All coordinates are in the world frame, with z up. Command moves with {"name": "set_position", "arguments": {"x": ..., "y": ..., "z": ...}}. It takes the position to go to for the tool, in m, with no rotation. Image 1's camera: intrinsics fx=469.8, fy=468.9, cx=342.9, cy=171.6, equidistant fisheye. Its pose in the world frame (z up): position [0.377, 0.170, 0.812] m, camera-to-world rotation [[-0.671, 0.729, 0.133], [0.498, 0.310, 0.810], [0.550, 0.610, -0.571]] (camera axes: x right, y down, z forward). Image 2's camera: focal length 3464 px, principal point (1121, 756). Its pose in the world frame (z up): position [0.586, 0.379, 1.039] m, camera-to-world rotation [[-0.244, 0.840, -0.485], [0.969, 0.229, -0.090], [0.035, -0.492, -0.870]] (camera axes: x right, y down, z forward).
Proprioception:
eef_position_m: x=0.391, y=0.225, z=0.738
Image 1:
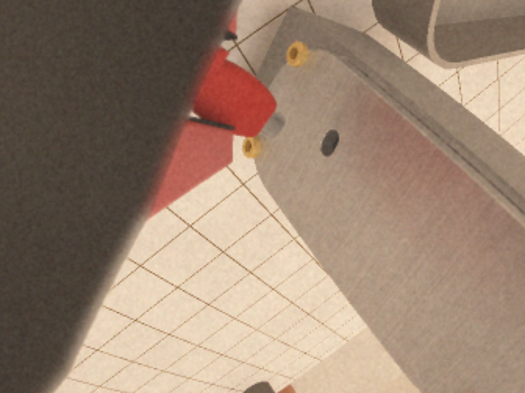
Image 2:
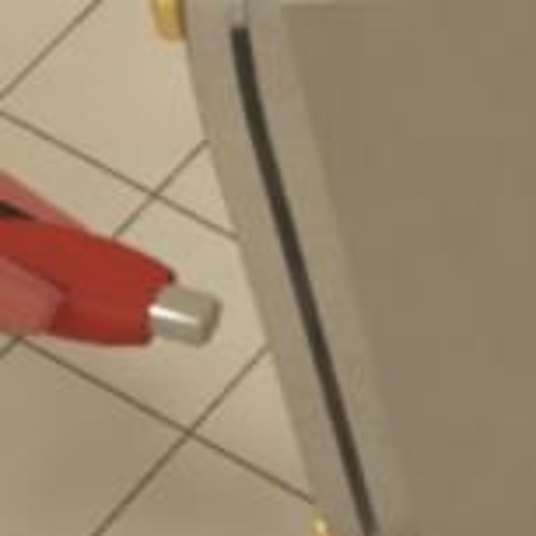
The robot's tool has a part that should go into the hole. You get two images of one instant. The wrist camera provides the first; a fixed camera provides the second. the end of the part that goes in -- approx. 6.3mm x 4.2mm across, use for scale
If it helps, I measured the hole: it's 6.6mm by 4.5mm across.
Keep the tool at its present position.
{"name": "set_position", "arguments": {"x": 0.391, "y": 0.225, "z": 0.738}}
